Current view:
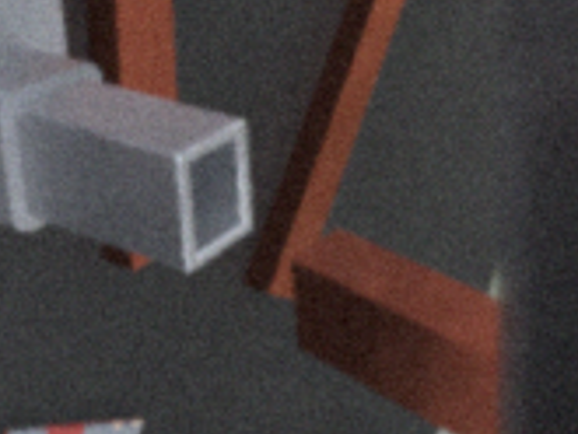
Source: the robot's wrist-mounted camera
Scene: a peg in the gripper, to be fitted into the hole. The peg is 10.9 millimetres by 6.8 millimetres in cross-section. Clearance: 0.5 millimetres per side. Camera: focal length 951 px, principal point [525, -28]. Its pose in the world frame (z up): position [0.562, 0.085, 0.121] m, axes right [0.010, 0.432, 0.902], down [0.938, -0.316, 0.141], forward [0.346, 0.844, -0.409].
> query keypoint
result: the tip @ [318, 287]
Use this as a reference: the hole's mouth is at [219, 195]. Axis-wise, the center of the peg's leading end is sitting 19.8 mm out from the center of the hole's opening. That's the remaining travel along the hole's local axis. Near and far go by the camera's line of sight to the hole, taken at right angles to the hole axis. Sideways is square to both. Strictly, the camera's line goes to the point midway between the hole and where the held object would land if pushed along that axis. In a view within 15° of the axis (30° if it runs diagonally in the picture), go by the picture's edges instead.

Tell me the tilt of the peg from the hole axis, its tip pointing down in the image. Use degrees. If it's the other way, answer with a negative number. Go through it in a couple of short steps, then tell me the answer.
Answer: Tip at [318, 287]
20 mm back along its center line: [468, 363]
If it were straight, that would be at [485, 344]
The difference has a component of 22.5 px down in the image
At about 11.21 px/mm, that's 22.5 / 11.21 = 2.0 mm
Its back end leans asin(2.0 / 20) = 6° that way, so its tip points up in the image
=> -6
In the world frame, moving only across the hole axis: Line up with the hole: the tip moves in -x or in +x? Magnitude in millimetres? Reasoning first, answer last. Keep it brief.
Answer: Move down in the image ≈ -6.0 mm, along [0.72, -0.69, 0.00]
Move away from the camera ≈ 3.9 mm, along [0.69, 0.72, 0.00]
x: -6.0 × 0.72 + 3.9 × 0.69 = -1.6 mm
=> -x, 1.6 mm
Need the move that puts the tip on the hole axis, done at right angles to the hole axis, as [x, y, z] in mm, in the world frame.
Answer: [-1.7, 7.0, 0.0]
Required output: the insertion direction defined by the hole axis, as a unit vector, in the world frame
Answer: [0.00, 0.00, -1.00]
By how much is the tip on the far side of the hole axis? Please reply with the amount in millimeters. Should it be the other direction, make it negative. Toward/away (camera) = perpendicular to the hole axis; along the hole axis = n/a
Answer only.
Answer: -3.9
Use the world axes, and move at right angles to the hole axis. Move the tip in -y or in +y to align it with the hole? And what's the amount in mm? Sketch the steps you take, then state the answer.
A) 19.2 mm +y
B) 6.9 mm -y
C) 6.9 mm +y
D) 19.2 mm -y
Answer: Move down in the image ≈ -6.0 mm, along [0.72, -0.69, 0.00]
Move away from the camera ≈ 3.9 mm, along [0.69, 0.72, 0.00]
y: -6.0 × -0.69 + 3.9 × 0.72 = 6.9 mm
=> C
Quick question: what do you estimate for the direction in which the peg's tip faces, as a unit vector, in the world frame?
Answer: [0.00, 0.15, -0.99]
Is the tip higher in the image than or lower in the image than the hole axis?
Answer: Lower
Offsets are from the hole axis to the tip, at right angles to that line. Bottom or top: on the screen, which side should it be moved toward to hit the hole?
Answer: top
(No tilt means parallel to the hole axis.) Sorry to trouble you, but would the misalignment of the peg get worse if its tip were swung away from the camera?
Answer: Yes
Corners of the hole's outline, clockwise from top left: [191, 164], [238, 137], [244, 223], [199, 254]
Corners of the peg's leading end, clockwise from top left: [290, 259], [338, 227], [344, 313], [297, 348]
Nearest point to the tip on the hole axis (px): [355, 237]
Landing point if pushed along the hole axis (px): [177, 239]
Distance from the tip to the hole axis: 7.2 mm
